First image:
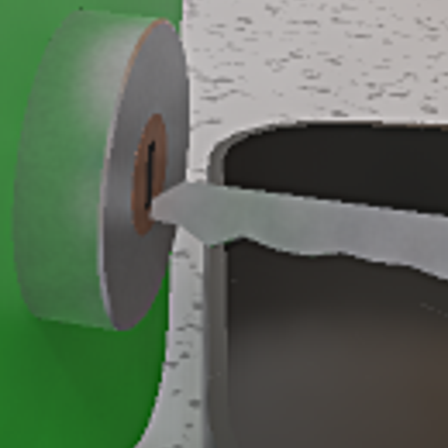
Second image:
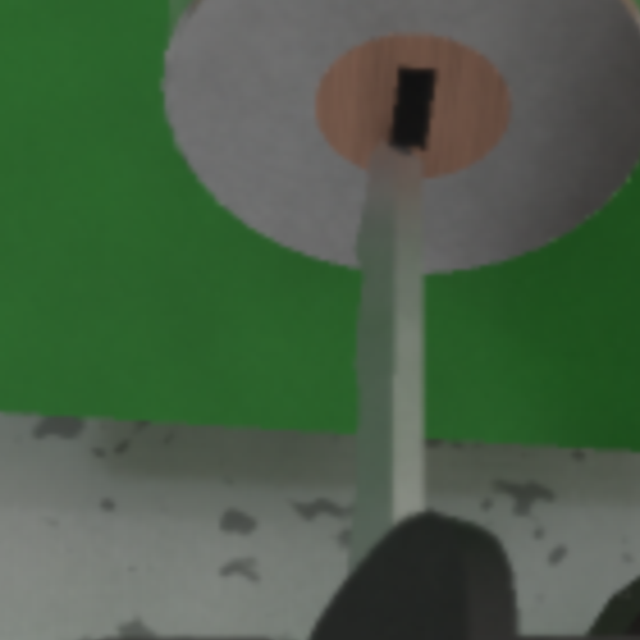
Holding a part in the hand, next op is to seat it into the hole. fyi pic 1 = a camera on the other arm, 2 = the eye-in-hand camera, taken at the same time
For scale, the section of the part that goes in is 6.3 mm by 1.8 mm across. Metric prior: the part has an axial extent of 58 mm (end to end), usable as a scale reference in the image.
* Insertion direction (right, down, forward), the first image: [-0.95, -0.09, 0.31]
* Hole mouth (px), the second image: (412, 108)
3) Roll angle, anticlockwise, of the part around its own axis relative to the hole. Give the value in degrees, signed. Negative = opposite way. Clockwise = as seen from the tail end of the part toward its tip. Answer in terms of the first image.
-21
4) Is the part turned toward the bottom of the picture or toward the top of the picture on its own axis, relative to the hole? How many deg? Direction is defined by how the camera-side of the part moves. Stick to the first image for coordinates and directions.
Up, 21 degrees
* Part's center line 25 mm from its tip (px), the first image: (403, 244)
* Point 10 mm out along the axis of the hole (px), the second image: (412, 228)
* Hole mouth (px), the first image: (149, 174)
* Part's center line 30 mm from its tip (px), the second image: (383, 539)
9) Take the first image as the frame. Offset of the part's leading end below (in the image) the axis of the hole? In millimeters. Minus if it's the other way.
3.4
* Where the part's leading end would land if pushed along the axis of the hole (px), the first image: (144, 208)
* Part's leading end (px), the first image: (153, 209)
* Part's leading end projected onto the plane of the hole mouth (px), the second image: (387, 143)
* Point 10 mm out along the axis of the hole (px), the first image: (246, 187)
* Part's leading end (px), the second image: (387, 153)
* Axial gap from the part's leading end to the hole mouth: 0.9 mm
